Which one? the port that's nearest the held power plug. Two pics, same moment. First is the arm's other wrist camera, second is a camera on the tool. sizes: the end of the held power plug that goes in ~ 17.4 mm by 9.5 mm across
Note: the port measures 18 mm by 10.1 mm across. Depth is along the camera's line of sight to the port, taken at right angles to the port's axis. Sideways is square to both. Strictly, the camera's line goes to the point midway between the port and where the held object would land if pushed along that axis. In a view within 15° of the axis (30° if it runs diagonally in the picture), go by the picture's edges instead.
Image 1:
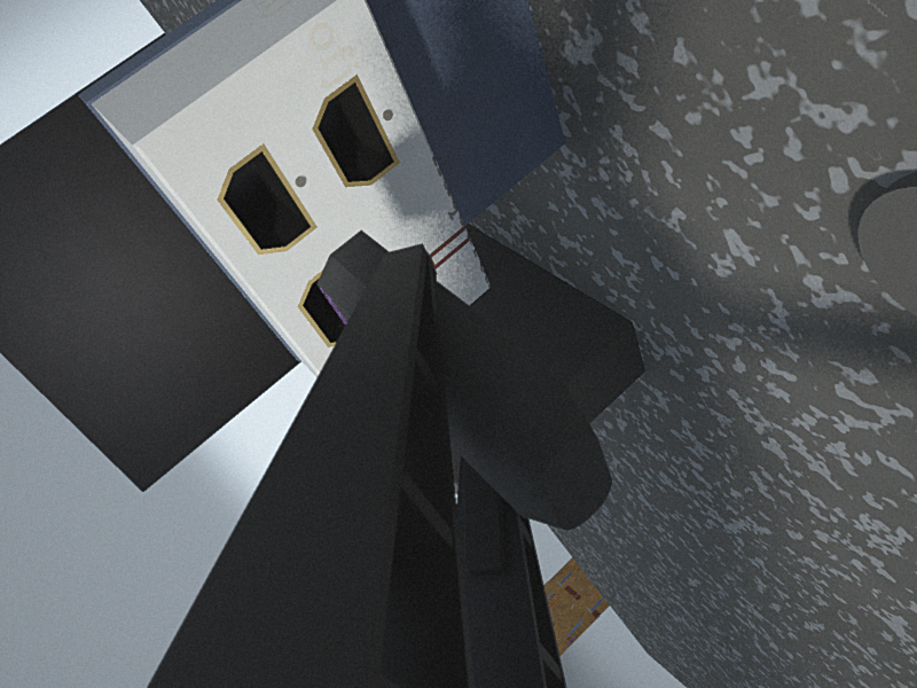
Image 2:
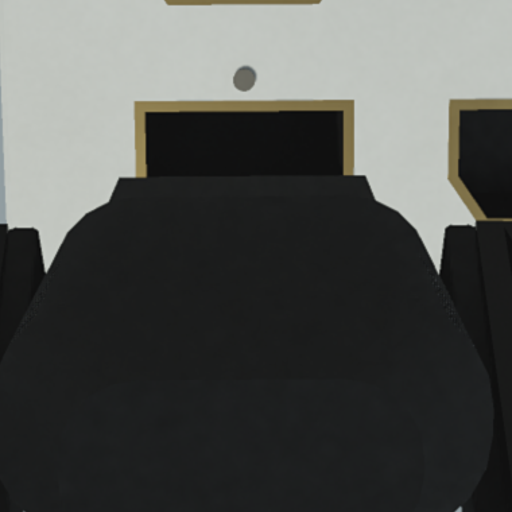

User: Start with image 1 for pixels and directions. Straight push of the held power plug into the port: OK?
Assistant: Yes. It's lined up and straight, so slide it straight in.
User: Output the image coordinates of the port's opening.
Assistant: [265, 207]
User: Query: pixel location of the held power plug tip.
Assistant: [359, 290]
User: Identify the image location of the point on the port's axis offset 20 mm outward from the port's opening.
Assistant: [318, 253]
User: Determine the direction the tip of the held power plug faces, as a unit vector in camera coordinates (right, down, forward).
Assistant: [-0.59, -0.49, 0.64]
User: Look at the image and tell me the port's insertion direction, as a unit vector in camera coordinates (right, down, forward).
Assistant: [-0.59, -0.48, 0.65]
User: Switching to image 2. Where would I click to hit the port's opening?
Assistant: [244, 166]
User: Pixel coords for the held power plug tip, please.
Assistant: [243, 241]
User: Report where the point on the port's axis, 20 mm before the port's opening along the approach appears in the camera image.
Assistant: [243, 206]
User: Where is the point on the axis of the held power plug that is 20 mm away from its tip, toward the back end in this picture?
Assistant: [242, 312]
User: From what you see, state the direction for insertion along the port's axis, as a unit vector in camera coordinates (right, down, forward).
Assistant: [0.00, -0.22, 0.98]
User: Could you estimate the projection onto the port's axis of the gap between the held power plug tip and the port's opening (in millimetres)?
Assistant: 33.2 mm
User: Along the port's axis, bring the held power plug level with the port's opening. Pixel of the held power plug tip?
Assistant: [245, 167]
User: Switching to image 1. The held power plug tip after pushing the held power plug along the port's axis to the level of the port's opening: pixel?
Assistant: [265, 208]
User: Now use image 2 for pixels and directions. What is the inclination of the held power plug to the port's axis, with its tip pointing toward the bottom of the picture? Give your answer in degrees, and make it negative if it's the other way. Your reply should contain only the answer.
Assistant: -0.5
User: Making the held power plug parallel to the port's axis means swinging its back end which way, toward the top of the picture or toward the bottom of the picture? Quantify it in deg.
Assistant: Up, 0.5°
